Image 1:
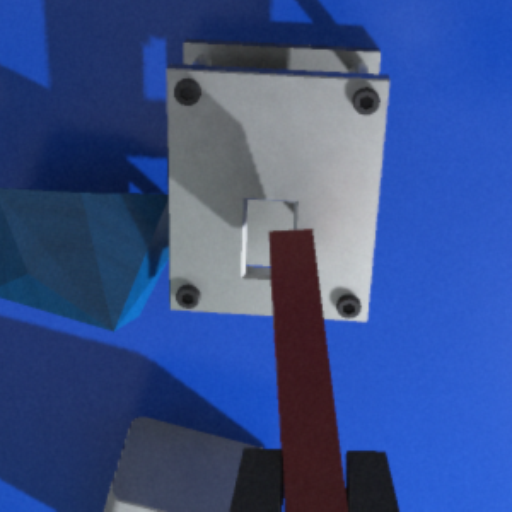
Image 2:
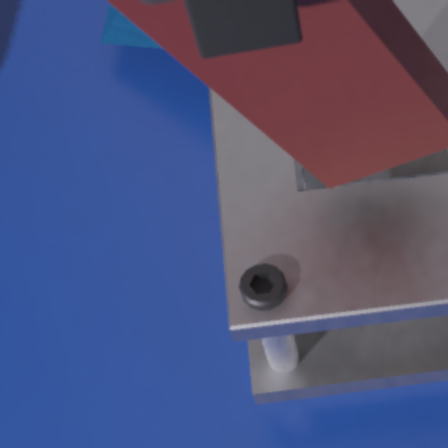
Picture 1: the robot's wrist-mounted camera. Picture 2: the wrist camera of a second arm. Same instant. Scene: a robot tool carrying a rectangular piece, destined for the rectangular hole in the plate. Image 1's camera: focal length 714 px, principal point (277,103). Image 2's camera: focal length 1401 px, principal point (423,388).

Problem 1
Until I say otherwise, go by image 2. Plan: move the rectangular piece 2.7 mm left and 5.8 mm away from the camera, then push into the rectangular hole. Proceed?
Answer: No. Tilt the rectangular piece's tail end 19° right and 8° away from the camera, pivoting on its tip. Roll it 3° clockwise, as seen from its tail end. Then make that move, and slide it straight in.

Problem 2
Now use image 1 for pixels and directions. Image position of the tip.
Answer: (290,254)

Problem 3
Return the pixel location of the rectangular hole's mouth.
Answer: (269,240)

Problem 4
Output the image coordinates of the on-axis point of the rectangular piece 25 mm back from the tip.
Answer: (298,342)

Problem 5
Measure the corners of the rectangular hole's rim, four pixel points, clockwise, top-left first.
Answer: (247,201), (294,203), (290,278), (244,275)

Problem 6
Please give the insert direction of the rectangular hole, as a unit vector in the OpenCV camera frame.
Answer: [0.05, -0.33, 0.94]

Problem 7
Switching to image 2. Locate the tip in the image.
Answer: (392,135)

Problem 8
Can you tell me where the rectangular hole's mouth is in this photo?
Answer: (373,140)

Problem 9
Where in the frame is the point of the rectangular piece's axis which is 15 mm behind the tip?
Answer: (352,93)

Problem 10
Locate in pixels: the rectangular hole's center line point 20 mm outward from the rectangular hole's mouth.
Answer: (366,62)

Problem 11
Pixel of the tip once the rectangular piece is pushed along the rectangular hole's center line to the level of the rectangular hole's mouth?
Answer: (394,172)

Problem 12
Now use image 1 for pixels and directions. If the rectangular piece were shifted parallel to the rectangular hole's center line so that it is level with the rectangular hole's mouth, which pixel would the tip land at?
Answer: (291,233)

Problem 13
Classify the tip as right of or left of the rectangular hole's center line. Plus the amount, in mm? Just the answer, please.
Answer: 5.8 mm right

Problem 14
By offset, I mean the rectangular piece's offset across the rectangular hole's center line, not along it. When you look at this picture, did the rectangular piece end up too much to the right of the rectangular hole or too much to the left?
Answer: right

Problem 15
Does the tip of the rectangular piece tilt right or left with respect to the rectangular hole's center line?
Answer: Left
